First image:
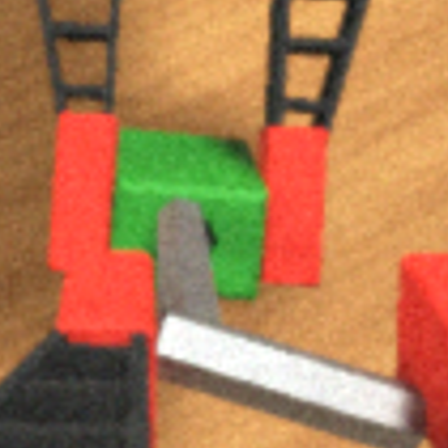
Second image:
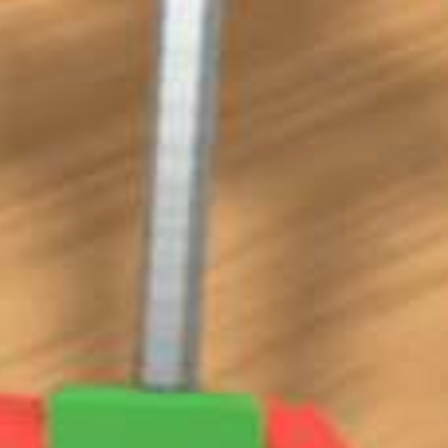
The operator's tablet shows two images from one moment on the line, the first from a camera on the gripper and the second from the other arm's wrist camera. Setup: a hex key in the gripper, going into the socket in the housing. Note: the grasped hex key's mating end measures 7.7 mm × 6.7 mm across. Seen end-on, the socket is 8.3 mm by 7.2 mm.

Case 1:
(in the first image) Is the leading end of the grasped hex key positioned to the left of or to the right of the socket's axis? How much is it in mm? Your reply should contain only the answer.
1.4 mm left
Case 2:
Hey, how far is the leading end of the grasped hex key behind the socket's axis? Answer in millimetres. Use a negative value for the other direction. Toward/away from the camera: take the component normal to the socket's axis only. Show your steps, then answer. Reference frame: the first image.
The first image: tip at [181, 219], socket at [193, 239]
The second image: tip at [164, 387], socket at [142, 388]
Let g be the gap along the axis, d the offset away from the first image's camera, and s the offset to the right in the first image
s ≈ -1.4 mm
In the first image it looks -3.4 mm out along the axis: 0.27 g + 0.96 d + 0.01 s = -3.4
In the second image it looks 0.2 mm out along the axis: 1.0 g + 0.04 d - 0.01 s = 0.2
Solving: g = 0.3 mm, d = -3.6 mm
=> -3.6
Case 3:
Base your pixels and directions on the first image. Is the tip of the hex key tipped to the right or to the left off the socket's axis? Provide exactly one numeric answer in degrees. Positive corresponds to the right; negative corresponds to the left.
0
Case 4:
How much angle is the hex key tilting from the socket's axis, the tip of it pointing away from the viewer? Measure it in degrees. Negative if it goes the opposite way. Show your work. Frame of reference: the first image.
If it were straight, the hex key would be seen about 15° from end-on
It's seen about 11° from end-on
Its back end leans 15 - 11 = 4° toward the viewer, so its tip points away from the viewer
=> 4
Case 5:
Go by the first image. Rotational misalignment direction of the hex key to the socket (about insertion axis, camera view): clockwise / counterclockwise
clockwise
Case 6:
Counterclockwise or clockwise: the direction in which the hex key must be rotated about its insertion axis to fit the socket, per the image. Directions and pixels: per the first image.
counterclockwise
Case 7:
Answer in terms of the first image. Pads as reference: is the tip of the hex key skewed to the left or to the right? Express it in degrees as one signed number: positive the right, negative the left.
1
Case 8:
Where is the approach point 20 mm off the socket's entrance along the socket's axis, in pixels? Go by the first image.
[198, 277]
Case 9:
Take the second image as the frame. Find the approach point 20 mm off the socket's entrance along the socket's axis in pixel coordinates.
[148, 220]
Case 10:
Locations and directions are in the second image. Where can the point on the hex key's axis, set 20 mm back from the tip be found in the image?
[174, 215]
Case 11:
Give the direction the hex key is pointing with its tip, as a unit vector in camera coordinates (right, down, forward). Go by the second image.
[-0.06, 1.00, 0.01]
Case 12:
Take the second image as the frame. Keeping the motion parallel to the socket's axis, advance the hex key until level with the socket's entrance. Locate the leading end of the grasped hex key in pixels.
[164, 390]
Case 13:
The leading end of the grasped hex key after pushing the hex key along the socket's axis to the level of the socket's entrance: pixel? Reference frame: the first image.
[181, 218]
